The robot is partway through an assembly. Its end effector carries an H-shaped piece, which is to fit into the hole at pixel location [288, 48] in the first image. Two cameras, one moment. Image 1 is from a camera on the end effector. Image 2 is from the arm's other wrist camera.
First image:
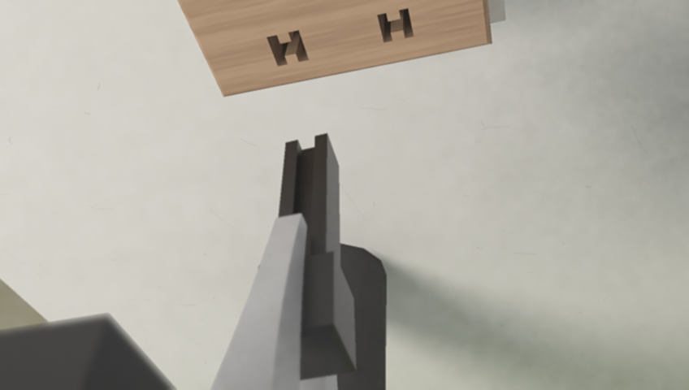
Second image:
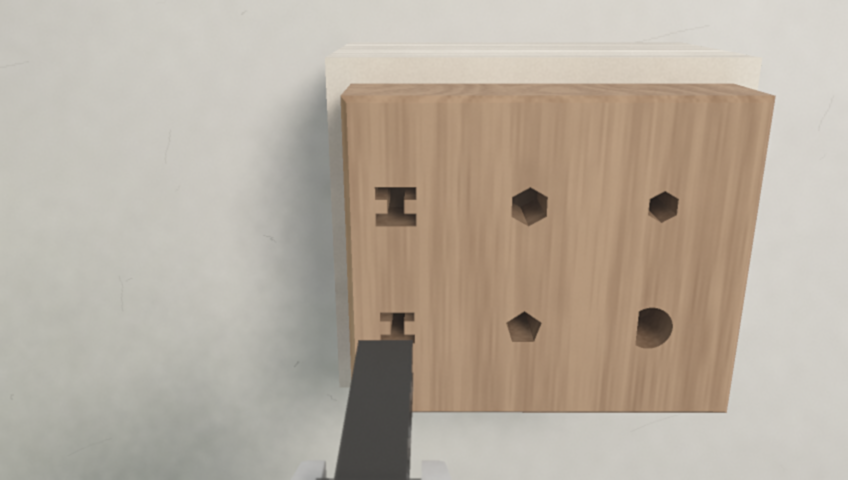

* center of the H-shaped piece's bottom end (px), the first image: [312, 153]
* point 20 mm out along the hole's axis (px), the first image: [279, 81]
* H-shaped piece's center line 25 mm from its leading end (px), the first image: [310, 223]
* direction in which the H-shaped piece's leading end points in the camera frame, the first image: [-0.02, -0.67, 0.74]
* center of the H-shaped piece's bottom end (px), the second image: [386, 362]
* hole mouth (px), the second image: [395, 206]
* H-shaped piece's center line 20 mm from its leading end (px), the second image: [379, 425]
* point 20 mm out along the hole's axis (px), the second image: [392, 229]
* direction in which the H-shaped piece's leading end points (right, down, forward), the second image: [0.01, -0.40, 0.92]
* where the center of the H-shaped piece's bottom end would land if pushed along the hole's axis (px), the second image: [398, 259]
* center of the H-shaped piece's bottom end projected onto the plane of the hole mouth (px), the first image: [331, 38]

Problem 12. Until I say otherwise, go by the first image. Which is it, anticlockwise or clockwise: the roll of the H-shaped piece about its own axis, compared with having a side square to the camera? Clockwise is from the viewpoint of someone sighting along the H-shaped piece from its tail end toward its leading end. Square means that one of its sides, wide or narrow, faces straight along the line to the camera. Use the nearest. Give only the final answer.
anticlockwise

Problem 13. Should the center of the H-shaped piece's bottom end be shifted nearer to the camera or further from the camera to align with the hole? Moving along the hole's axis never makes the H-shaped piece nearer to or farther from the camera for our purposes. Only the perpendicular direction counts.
further

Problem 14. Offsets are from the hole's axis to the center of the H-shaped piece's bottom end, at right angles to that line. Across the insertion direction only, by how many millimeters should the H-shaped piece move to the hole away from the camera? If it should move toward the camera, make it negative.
+7.6 mm

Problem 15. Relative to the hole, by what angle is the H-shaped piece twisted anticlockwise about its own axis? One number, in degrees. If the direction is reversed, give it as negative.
0

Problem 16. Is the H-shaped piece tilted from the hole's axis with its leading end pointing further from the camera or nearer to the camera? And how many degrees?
further, 2°

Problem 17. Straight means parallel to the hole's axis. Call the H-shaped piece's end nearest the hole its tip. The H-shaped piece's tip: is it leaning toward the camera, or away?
away

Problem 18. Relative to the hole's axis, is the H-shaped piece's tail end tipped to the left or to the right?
right

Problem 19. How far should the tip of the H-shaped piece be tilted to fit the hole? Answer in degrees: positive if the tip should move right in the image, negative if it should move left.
+4°

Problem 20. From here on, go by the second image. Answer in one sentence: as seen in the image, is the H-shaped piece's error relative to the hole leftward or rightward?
Its error is rightward.

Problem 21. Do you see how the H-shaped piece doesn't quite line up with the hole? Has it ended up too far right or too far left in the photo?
It's ended up too far right.
